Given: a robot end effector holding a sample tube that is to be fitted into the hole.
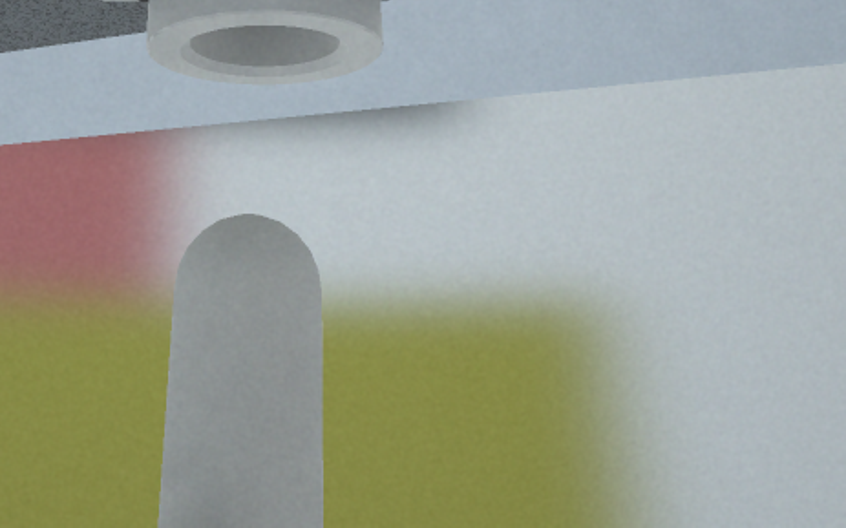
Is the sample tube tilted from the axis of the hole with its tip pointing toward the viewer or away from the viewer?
away
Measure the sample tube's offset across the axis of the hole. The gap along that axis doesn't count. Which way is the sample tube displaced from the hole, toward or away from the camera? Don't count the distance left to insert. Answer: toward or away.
away
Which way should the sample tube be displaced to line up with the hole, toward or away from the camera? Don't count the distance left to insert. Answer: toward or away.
toward
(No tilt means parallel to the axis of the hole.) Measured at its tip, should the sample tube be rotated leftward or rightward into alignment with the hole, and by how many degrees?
Leftward, 2°
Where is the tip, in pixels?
(250, 216)
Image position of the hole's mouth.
(264, 53)
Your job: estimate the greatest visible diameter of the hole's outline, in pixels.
150 px
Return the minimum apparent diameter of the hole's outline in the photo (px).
46 px
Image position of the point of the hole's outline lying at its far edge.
(263, 74)
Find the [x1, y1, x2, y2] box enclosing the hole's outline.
[189, 28, 339, 74]
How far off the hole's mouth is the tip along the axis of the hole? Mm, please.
28.9 mm
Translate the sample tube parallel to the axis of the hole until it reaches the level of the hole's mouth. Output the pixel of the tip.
(250, 63)
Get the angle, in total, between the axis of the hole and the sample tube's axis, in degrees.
4°
